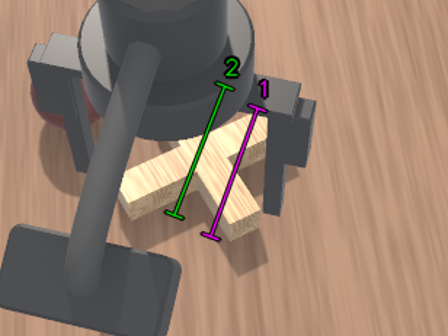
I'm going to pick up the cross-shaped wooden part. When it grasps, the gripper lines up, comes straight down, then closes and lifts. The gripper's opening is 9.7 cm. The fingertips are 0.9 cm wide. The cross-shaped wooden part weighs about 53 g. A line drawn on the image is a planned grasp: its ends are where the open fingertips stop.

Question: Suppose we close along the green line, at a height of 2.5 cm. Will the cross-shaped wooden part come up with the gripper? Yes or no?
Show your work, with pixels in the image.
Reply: Open fingertips: (174, 215) and (224, 86)
Way in: clear.
Between the pads: nothing. They close 0.3 cm short of it.
Answer: No
